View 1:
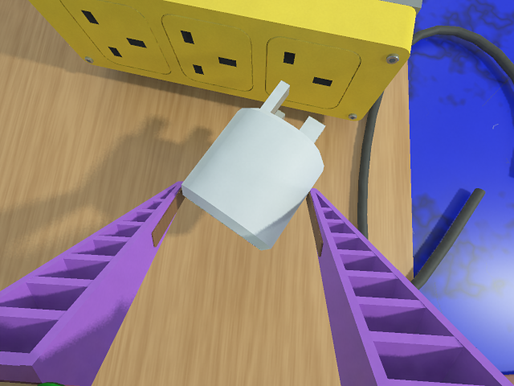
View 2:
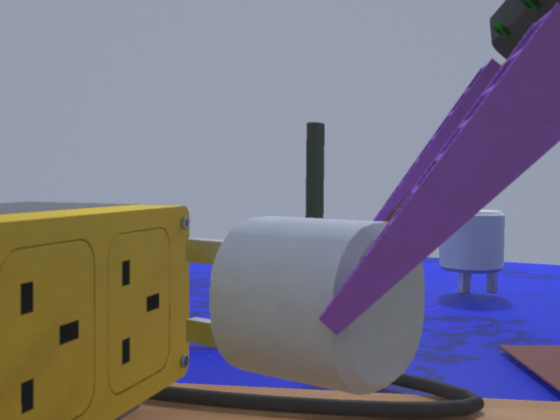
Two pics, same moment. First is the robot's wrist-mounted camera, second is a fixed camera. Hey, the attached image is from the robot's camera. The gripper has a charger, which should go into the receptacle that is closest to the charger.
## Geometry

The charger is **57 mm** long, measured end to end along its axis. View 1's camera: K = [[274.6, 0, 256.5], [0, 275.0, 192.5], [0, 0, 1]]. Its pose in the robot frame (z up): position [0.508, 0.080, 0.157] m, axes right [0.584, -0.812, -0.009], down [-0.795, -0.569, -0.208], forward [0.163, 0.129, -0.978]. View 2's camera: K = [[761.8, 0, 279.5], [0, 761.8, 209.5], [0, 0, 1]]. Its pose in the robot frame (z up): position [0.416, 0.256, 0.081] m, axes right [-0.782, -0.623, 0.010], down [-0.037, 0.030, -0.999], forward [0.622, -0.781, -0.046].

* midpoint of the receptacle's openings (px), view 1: (306, 78)
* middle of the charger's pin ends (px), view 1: (302, 113)
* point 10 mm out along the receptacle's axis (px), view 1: (302, 97)
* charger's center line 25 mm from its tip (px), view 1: (269, 159)
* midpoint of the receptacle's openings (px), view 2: (141, 306)
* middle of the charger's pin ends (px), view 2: (213, 285)
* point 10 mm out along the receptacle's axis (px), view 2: (172, 308)
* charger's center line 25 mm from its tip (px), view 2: (282, 294)
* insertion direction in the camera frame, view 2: [-0.96, -0.02, 0.28]
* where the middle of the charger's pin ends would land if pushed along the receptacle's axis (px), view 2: (143, 281)
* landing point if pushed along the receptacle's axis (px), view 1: (312, 69)
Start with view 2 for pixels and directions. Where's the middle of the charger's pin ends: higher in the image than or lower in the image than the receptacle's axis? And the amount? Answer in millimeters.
7.3 mm higher
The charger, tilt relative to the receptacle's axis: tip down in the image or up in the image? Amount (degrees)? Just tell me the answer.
3° up
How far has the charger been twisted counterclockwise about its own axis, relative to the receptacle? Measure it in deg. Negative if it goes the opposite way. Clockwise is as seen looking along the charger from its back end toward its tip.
1
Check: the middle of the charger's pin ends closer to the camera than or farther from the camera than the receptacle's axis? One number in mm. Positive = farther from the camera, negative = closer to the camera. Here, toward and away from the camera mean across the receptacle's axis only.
0.1
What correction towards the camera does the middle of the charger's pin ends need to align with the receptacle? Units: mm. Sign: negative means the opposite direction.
0.1
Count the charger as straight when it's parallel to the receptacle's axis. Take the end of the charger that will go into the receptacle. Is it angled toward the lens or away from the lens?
Away from the lens
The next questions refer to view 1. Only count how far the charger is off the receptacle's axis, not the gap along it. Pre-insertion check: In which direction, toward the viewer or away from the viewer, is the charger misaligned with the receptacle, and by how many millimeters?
Toward the viewer, 7.1 mm
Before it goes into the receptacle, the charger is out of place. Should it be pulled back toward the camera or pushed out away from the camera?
Pushed out
